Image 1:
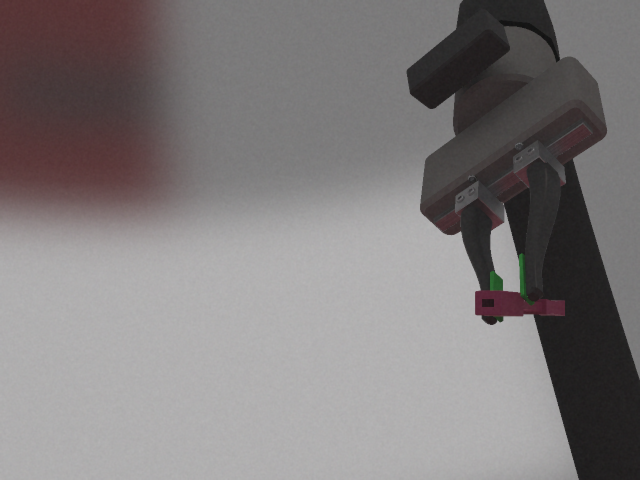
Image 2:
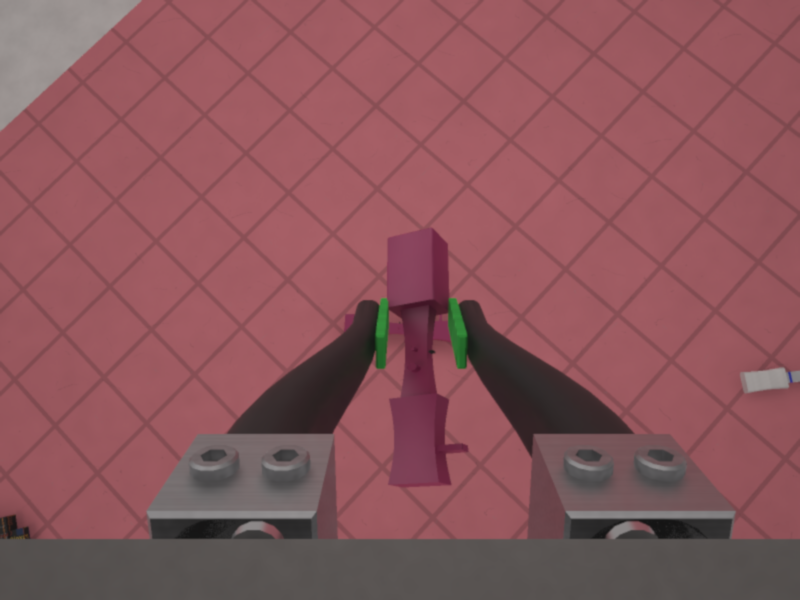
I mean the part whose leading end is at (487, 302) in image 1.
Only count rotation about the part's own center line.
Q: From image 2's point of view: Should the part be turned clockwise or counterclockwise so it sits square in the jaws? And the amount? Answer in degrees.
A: 27 deg clockwise
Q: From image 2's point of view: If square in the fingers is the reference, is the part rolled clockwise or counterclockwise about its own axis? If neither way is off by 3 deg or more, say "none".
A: Counterclockwise
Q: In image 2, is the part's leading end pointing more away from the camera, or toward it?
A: Away
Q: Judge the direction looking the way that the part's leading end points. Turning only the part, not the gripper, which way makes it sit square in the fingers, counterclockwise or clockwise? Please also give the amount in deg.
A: 27 deg clockwise
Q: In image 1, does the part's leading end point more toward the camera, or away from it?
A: Toward
